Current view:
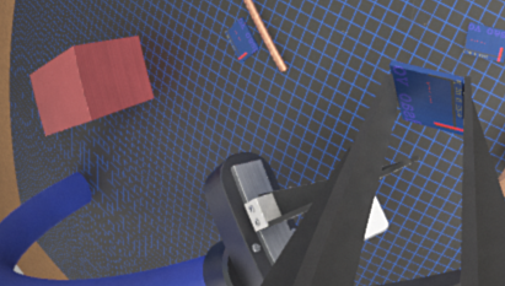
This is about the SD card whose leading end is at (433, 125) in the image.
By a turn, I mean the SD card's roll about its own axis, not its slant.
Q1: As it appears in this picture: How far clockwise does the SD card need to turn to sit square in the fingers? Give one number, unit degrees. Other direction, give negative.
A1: -16
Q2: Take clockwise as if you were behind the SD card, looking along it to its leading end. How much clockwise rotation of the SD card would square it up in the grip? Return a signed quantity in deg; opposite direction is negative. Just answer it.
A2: -16
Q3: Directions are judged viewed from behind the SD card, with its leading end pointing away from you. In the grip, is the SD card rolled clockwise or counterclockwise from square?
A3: Clockwise
